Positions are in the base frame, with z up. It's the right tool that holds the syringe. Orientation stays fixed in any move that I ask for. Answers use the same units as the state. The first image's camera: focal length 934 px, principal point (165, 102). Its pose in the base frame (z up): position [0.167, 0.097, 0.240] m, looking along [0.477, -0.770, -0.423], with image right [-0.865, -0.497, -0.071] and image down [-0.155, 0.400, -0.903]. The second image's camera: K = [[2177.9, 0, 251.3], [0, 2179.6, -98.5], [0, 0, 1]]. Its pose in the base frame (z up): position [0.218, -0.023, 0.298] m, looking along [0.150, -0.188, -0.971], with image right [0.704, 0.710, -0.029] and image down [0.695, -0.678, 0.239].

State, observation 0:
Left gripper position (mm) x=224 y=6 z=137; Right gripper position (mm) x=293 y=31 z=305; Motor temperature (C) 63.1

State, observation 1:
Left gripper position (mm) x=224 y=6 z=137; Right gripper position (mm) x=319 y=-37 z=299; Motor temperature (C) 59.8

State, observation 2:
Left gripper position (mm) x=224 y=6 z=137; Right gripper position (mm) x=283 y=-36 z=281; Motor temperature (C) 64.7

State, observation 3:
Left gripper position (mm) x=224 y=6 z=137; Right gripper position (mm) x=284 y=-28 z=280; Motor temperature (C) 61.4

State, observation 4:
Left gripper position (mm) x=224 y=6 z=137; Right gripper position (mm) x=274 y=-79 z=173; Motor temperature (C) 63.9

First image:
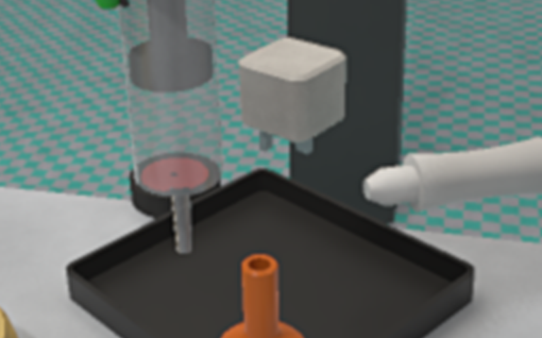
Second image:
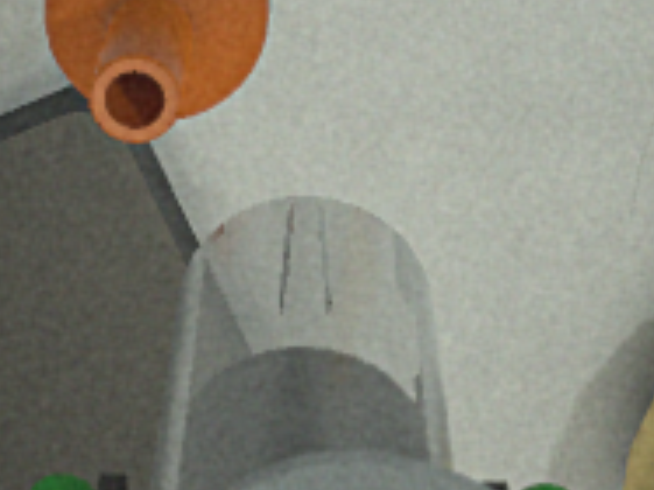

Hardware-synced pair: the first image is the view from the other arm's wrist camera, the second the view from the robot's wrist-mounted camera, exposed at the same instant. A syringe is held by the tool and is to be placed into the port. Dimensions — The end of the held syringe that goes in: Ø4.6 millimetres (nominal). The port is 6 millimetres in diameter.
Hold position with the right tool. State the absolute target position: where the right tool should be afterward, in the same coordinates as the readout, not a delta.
x=274 y=-79 z=173

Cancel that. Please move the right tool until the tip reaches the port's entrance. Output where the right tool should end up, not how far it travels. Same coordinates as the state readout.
x=254 y=-83 z=171
